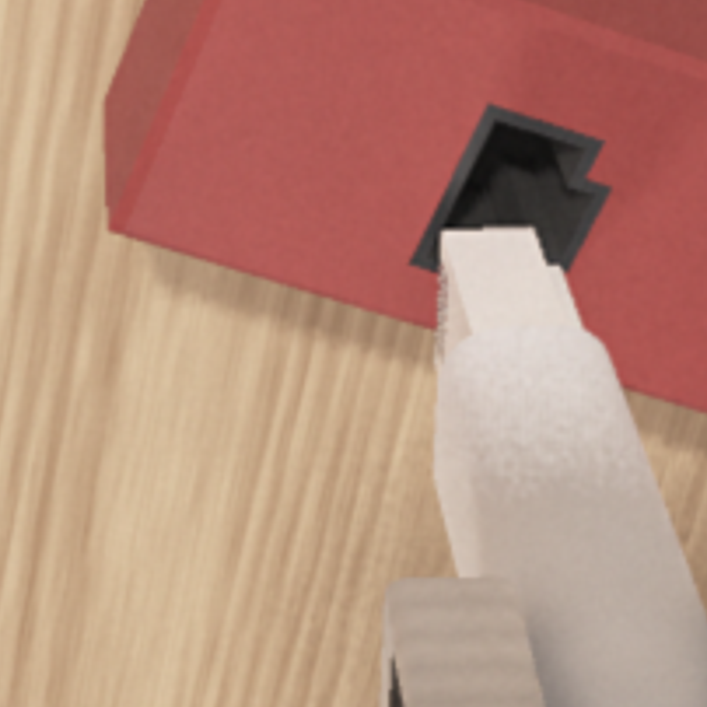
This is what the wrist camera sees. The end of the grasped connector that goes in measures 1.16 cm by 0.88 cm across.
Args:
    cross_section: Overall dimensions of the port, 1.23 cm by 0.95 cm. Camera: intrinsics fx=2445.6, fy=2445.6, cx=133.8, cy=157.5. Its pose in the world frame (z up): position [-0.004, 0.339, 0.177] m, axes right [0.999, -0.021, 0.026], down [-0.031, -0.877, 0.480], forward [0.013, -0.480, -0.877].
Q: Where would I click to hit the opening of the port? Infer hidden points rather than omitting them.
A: (505, 203)
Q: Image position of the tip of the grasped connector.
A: (482, 294)
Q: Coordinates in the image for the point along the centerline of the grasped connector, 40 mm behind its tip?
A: (596, 663)
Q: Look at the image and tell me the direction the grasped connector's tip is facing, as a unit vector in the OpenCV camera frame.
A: [-0.05, -0.50, 0.86]
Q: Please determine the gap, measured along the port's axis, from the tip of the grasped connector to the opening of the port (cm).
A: 0.23 cm
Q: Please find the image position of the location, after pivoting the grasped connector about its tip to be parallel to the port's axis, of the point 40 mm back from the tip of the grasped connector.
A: (583, 650)
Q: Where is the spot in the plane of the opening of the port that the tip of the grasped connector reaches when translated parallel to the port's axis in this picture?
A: (477, 279)
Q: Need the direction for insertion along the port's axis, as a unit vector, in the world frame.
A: [0.00, 0.00, -1.00]
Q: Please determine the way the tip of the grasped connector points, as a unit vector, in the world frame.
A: [-0.02, 0.03, -1.00]
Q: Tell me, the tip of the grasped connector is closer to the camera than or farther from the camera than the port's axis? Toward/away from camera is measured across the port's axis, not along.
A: farther
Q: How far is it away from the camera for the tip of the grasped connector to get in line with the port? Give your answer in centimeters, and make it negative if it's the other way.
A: -0.56
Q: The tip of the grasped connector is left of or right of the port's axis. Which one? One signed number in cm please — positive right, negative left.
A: -0.36
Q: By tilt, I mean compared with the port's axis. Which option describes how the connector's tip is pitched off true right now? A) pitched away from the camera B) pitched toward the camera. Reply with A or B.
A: B
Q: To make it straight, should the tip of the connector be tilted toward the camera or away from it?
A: The tip should be tilted 2° away from the camera.
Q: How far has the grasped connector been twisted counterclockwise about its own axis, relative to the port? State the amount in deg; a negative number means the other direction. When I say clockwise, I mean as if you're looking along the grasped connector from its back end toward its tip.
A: +21
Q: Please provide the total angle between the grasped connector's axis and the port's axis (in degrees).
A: 2°
